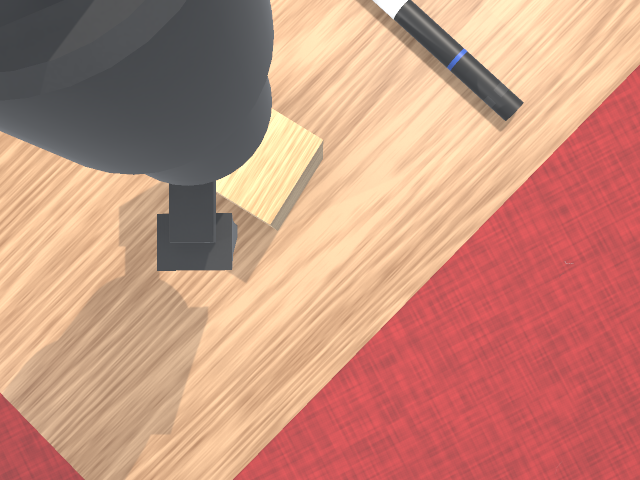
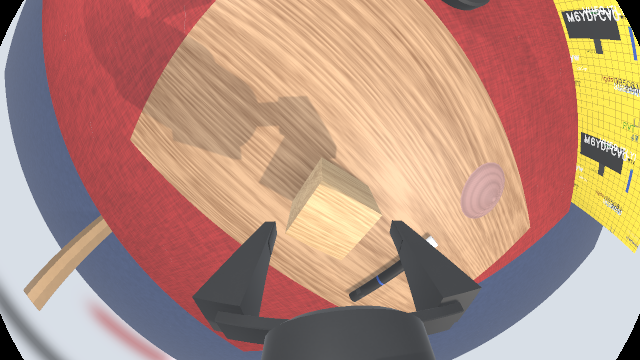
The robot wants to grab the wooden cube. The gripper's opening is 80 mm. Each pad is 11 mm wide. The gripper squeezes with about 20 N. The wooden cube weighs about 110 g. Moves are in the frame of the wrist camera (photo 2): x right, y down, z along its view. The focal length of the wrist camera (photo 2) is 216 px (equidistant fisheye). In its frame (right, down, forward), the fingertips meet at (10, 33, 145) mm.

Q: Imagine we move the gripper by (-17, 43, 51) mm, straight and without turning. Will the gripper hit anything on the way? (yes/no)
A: no

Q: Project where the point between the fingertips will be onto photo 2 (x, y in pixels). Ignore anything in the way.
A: (312, 259)

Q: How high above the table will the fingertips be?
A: 47 mm

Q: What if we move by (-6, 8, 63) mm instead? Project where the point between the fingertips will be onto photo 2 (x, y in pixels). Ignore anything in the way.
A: (324, 222)

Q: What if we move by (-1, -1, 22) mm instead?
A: (331, 220)
